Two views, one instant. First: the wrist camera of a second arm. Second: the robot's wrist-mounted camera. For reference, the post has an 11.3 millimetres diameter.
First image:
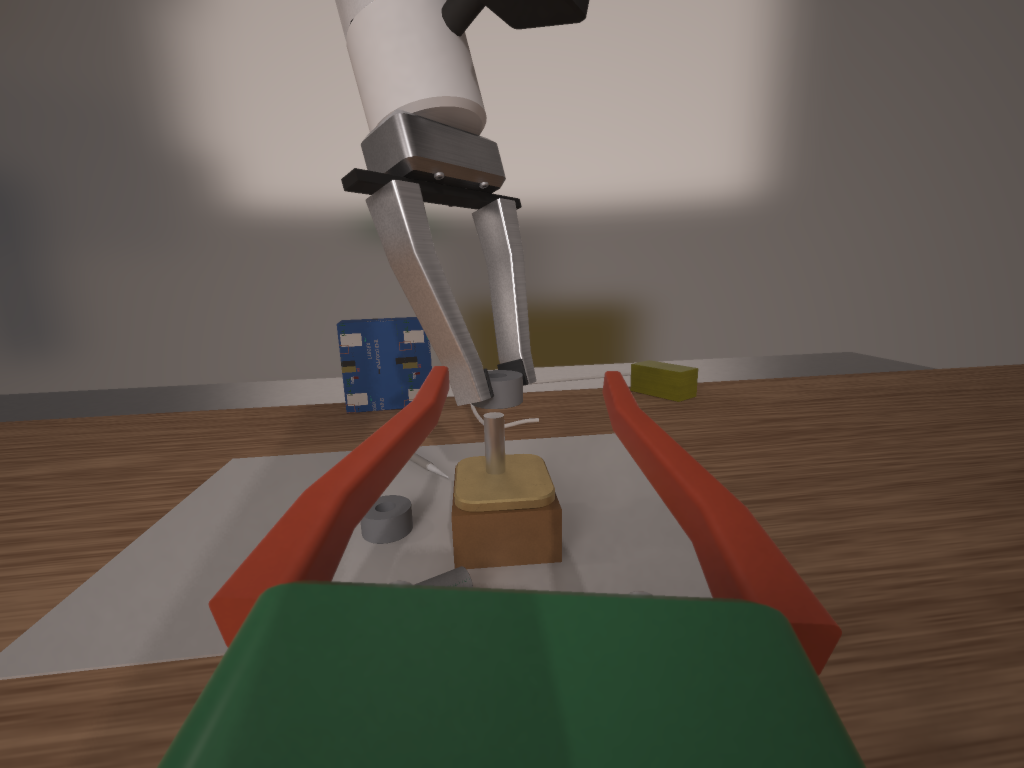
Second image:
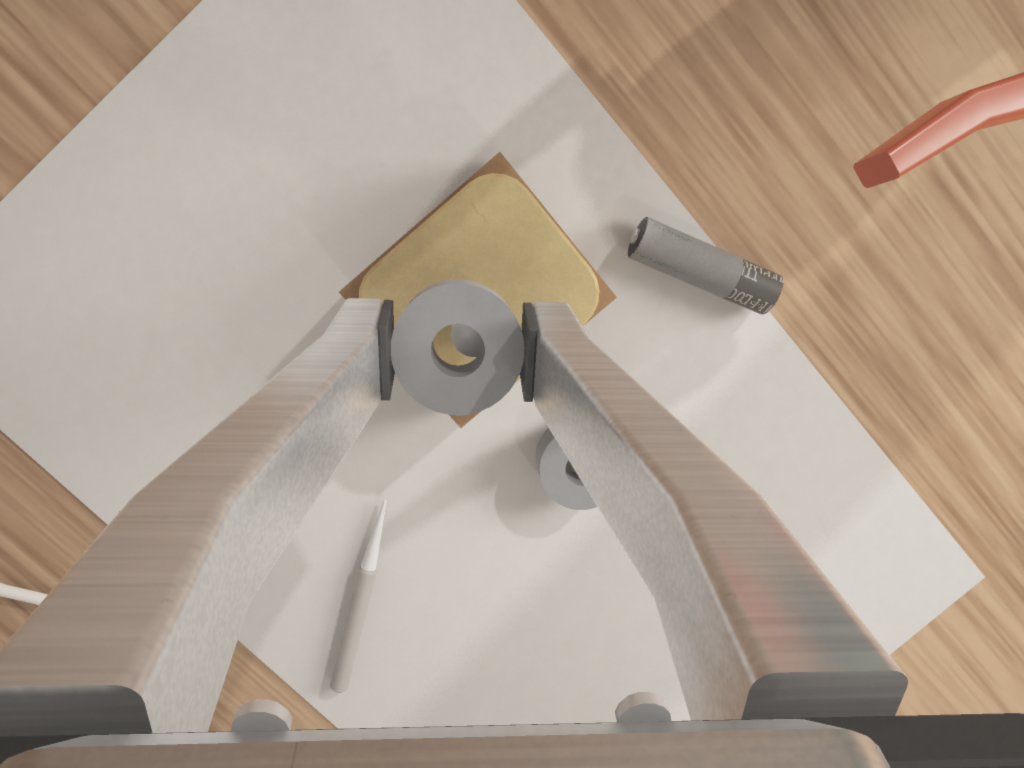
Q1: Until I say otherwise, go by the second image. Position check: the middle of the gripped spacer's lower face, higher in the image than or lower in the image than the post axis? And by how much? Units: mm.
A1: Lower, 0.6 mm

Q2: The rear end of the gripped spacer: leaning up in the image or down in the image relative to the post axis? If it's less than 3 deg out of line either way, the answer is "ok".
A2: ok

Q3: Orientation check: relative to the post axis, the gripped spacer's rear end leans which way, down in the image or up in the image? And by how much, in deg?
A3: 0.0 deg

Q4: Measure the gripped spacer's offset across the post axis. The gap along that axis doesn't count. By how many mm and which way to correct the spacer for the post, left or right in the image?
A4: 4.0 mm right
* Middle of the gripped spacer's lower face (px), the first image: (496, 401)
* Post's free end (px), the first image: (493, 415)
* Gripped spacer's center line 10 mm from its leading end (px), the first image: (496, 384)
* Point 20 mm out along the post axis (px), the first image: (492, 379)
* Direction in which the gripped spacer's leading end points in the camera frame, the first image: [0.02, 0.97, 0.23]
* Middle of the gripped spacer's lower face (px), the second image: (457, 340)
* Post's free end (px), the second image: (474, 334)
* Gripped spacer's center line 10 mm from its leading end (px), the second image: (457, 347)
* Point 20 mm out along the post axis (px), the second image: (476, 346)
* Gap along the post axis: 6.6 mm
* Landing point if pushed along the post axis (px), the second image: (457, 337)
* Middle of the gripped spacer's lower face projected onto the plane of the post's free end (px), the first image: (497, 413)

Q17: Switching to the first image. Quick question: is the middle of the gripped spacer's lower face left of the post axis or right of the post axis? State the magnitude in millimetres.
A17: Right, 2.0 mm
